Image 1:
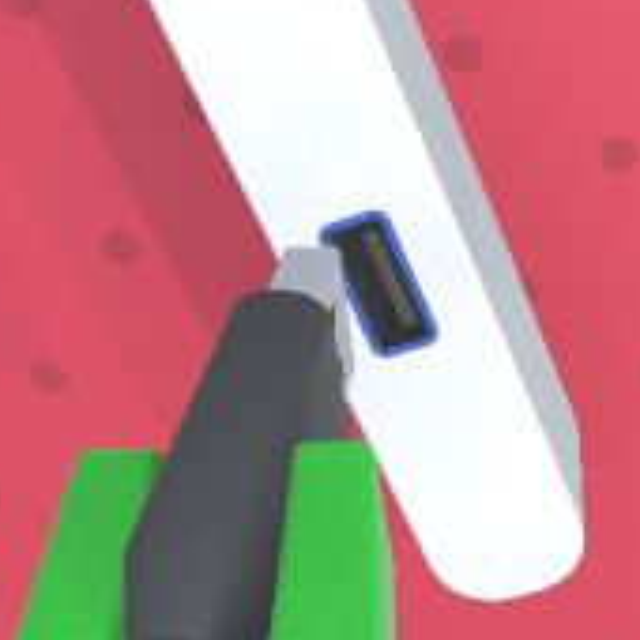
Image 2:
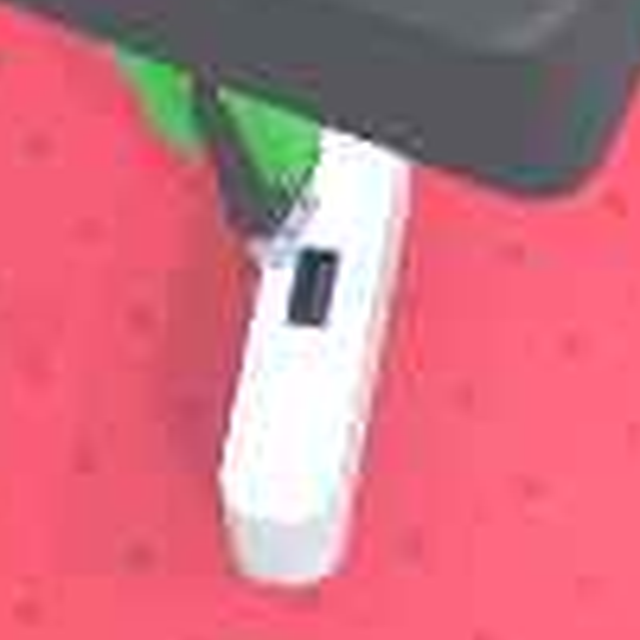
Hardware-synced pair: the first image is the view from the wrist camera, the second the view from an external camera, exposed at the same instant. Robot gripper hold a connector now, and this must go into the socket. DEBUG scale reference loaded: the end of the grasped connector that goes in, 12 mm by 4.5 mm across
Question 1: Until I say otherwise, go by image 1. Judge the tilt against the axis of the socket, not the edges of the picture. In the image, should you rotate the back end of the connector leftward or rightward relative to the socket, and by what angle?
Rightward, 3.8°
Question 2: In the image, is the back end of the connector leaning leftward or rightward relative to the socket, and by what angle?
Leftward, 3.8°
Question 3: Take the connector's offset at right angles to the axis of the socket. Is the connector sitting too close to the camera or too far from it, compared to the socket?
Too close
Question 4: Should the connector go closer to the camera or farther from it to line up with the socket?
Farther
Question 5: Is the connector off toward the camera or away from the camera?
toward the camera
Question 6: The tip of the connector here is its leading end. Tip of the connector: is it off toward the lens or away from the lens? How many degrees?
Toward the lens, 3.9°
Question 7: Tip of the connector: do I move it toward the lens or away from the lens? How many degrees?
Away from the lens, 3.9°
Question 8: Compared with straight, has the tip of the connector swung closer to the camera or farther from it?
closer
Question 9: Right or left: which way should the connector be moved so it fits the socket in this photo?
right
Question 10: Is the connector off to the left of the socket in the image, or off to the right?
It's off to the left.
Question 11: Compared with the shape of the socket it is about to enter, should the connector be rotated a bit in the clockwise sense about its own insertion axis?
No
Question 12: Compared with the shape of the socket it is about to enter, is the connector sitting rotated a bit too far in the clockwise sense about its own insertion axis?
Yes
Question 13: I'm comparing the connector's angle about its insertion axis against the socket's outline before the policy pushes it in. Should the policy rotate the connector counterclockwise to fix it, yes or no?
Yes.
